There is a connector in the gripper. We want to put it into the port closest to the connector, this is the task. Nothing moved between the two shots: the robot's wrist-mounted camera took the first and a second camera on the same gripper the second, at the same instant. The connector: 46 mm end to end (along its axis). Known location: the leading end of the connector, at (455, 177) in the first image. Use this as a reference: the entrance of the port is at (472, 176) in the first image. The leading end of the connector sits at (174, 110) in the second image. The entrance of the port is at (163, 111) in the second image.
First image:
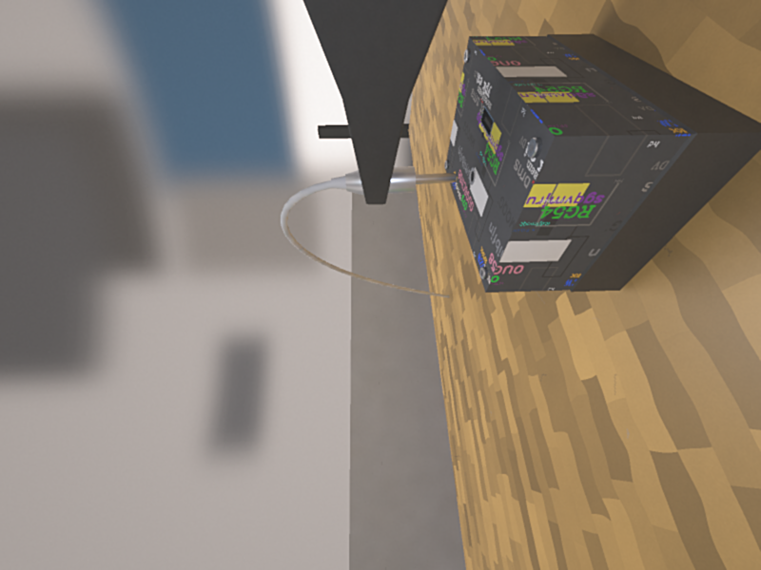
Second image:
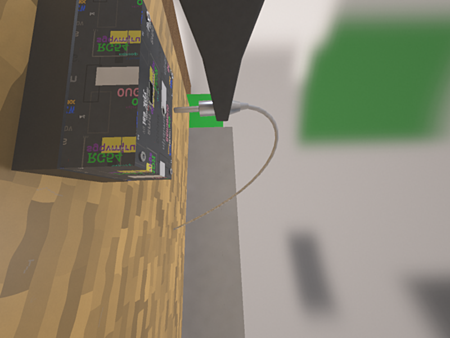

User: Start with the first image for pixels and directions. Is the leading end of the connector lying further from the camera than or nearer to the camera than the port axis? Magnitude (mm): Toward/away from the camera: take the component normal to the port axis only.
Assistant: 0 mm

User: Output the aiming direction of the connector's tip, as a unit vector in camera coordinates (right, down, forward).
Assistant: [1.00, -0.06, 0.05]

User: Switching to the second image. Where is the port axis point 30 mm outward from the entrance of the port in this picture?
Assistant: (206, 110)

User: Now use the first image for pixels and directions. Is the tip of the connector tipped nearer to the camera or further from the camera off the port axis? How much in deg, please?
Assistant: 1.8 degrees further

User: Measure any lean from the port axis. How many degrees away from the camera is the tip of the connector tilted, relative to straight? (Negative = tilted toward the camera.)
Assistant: 1.8°

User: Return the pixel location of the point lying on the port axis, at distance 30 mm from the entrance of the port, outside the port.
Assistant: (402, 177)

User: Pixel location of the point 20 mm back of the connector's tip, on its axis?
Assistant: (408, 179)

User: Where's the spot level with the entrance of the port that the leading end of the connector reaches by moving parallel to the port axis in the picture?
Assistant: (472, 177)

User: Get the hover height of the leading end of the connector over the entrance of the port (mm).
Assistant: 7

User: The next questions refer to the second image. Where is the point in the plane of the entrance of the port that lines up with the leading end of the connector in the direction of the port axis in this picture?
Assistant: (163, 110)

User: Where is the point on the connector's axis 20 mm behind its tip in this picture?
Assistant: (202, 108)

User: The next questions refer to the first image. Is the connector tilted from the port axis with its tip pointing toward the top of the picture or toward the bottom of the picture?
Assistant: up

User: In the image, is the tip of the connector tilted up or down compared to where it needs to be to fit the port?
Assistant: up
